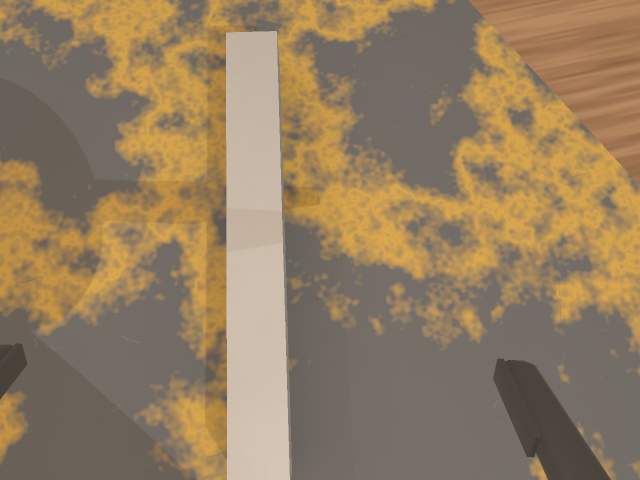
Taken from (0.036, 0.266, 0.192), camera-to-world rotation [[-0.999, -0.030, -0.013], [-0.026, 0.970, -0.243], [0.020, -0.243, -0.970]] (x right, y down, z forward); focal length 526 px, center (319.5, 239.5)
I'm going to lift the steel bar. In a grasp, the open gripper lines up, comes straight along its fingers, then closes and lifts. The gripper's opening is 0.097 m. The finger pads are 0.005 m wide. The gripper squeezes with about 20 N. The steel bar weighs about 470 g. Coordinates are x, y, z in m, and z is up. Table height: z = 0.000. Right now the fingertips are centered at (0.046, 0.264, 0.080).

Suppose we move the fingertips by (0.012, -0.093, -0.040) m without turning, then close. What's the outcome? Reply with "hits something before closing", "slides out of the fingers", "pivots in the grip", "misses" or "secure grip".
misses

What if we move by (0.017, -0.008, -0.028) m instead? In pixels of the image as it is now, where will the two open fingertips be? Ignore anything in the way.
(19, 324) and (390, 336)
